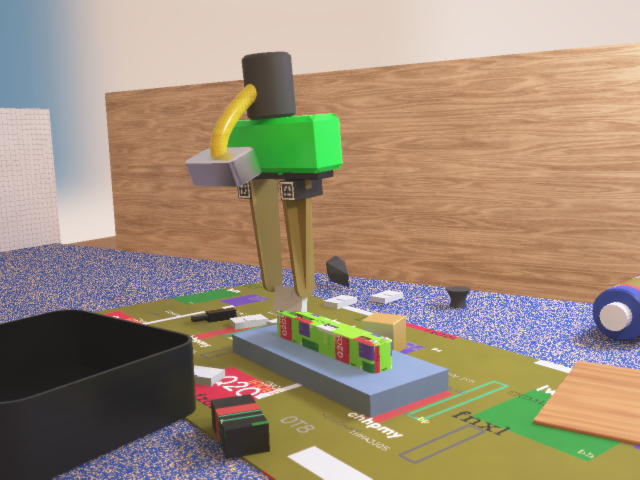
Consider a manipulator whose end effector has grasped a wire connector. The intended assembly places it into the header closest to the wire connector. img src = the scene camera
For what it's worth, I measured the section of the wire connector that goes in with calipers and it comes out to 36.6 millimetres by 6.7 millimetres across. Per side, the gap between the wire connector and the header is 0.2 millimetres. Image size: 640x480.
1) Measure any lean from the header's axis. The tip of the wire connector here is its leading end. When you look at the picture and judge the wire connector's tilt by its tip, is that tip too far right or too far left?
The tip is too far left.
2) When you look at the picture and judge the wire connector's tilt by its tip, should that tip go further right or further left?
The tip should go further right.
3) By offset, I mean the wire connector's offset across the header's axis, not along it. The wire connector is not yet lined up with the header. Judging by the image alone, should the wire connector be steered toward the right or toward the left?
Toward the right
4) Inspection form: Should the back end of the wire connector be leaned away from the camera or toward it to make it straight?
The back end should be leaned 13° toward the camera.
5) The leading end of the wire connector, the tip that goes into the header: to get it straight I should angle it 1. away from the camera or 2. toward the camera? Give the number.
1
